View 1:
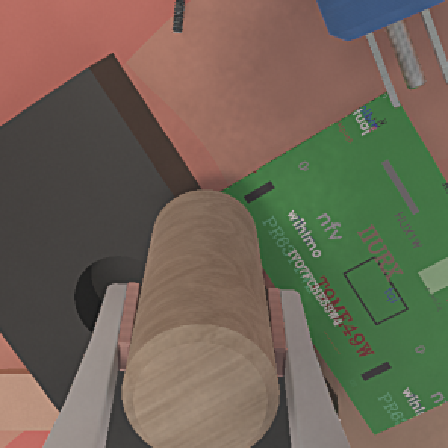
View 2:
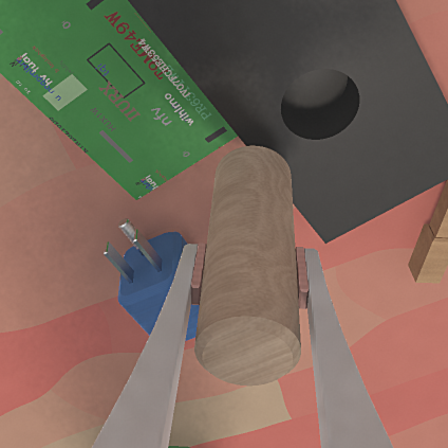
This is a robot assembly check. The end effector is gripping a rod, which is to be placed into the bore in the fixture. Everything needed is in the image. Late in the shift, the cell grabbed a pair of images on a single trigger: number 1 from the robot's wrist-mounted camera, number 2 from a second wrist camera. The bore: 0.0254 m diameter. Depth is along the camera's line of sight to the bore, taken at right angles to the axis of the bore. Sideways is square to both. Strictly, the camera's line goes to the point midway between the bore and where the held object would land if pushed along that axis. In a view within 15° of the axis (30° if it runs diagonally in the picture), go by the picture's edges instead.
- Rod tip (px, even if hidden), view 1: [204, 236]
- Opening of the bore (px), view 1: [122, 302]
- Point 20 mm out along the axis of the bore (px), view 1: [103, 337]
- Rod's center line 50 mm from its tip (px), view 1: [202, 333]
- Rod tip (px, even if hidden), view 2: [253, 174]
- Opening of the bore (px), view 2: [320, 105]
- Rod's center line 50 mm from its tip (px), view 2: [249, 285]
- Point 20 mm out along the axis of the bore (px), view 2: [333, 139]
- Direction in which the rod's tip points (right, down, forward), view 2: [0.03, -0.61, 0.79]
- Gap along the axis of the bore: 5.8 mm
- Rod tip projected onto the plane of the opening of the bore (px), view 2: [251, 164]
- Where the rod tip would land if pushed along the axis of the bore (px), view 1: [207, 228]
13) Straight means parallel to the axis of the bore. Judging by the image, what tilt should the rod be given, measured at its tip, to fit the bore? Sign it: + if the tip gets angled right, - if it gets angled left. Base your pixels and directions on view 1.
6.4°
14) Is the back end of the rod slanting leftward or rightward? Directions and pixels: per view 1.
It slants rightward.
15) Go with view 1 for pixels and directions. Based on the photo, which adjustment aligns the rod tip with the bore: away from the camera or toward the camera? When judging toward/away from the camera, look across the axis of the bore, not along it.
Away
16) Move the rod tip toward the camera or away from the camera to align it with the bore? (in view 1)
Away
